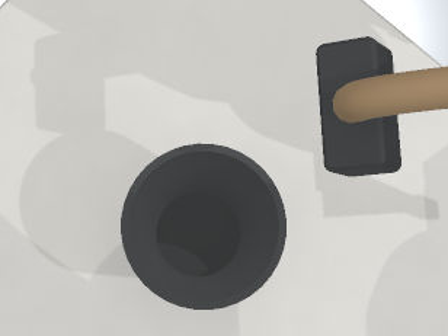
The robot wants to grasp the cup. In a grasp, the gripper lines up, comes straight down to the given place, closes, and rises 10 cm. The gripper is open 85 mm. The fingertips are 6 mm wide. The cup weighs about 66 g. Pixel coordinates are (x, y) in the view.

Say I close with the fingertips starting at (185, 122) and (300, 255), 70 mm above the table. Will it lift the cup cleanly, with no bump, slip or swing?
No
